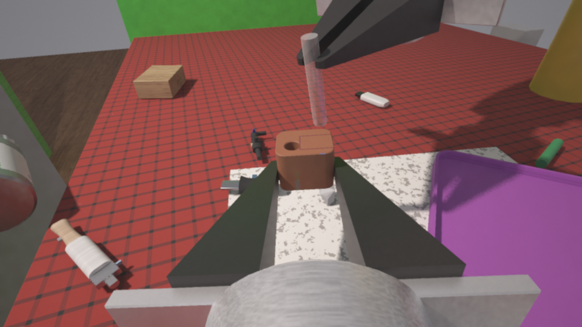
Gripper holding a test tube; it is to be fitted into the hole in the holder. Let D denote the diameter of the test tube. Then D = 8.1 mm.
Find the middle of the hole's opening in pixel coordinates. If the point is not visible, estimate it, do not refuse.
(292, 145)
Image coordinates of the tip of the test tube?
(320, 123)
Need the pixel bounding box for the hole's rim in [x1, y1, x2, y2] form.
[284, 141, 300, 150]
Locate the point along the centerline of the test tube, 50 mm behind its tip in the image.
(309, 37)
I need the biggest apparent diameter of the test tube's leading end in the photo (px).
12 px
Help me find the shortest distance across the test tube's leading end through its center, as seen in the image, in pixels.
7 px
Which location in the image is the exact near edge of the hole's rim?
(292, 150)
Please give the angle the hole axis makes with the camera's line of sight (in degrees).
57°
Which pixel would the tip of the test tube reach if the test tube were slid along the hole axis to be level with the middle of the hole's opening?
(320, 124)
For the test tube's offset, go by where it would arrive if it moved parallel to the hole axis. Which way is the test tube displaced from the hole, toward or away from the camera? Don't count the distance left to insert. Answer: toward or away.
away
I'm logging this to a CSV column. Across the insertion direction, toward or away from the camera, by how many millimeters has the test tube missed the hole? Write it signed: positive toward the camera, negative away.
-22
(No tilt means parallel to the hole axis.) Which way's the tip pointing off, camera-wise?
Away from the camera.
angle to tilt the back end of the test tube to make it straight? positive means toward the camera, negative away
-7°
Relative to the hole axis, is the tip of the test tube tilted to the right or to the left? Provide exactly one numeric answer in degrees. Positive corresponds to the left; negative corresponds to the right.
-6
